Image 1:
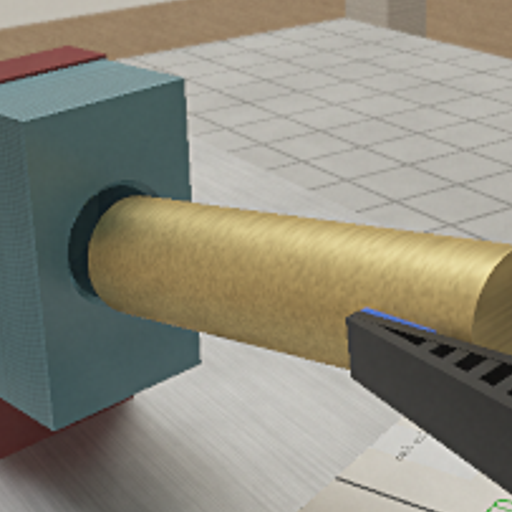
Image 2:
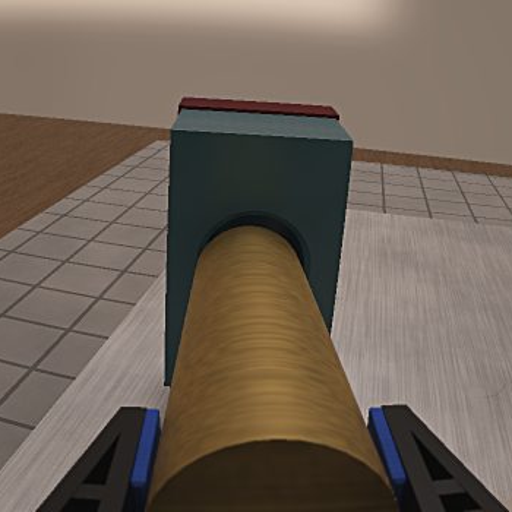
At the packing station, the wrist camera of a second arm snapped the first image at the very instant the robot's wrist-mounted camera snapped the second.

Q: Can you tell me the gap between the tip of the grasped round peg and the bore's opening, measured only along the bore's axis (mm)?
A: 9.6 mm

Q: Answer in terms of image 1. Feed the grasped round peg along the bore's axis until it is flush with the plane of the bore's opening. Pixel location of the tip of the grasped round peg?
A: (114, 245)

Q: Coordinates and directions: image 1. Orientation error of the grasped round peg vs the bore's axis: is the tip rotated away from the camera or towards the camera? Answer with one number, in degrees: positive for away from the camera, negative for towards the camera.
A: 5

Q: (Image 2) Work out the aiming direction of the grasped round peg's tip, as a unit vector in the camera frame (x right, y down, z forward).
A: [-0.01, -0.10, 0.99]

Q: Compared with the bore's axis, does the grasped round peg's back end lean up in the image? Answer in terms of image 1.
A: Yes

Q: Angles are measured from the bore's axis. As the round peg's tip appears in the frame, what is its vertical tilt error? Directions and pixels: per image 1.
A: Tip tilted down

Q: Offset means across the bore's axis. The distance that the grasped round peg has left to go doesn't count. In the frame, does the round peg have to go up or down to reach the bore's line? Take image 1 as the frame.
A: It has to go up in the frame.

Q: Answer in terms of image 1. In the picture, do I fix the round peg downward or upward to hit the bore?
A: Fix it upward in the picture.

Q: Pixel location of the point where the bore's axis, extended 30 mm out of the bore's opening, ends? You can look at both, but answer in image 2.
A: (255, 308)

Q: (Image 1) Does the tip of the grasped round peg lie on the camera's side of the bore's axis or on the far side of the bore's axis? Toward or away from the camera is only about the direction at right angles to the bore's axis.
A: Camera's side

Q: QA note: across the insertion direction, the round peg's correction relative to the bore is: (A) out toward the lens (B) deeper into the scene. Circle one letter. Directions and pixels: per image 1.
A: B

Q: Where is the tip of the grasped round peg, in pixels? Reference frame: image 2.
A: (248, 278)

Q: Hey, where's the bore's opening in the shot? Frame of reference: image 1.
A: (119, 243)

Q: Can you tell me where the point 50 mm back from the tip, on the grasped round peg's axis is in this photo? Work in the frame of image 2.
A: (253, 338)

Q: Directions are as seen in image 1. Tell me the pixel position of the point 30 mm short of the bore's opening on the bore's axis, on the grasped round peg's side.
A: (190, 272)

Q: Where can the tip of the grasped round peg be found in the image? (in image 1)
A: (136, 254)

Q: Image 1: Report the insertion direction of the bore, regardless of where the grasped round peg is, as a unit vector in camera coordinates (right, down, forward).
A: [-0.64, -0.20, 0.74]

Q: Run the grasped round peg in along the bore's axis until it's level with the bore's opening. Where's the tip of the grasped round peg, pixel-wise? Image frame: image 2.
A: (248, 265)

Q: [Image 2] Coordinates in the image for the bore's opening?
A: (253, 265)

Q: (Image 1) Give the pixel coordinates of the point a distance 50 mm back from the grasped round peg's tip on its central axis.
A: (262, 278)
